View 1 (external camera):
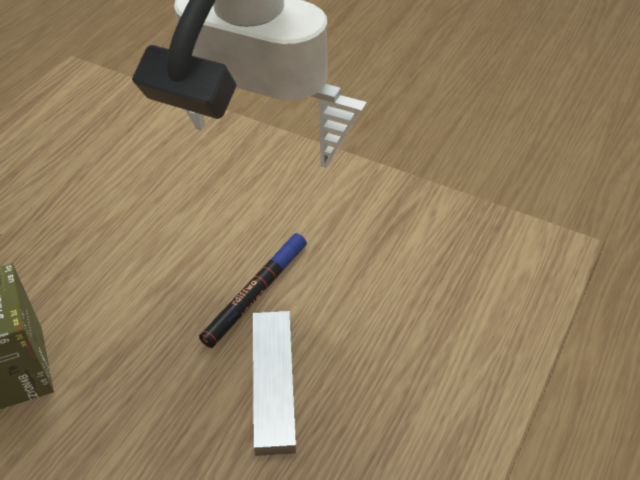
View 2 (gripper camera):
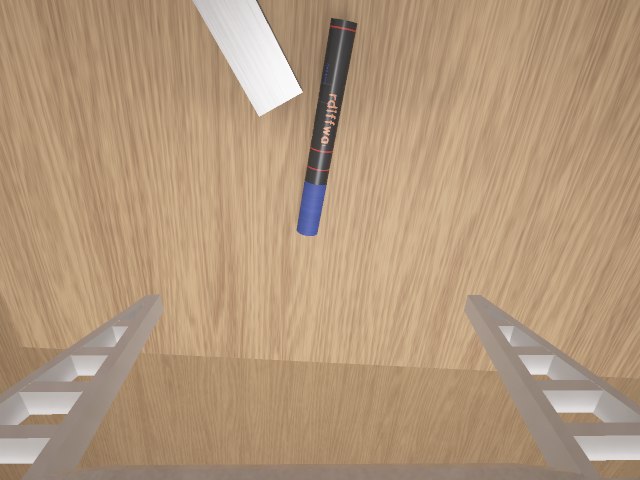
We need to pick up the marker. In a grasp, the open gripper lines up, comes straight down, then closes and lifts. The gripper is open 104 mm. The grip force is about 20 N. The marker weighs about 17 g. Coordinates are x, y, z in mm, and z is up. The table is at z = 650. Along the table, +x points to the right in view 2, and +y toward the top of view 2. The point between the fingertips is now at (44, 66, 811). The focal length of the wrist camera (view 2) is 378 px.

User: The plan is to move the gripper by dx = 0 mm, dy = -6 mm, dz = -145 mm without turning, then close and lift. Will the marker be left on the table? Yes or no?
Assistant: Yes

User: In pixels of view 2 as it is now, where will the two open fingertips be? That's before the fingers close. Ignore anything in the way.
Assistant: (238, 183) and (389, 184)

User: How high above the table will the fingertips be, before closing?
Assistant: 16 mm

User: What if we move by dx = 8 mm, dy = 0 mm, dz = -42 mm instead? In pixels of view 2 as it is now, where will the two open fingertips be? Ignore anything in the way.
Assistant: (214, 245) and (450, 246)

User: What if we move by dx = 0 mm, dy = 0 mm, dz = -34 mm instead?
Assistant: (191, 253) and (437, 254)
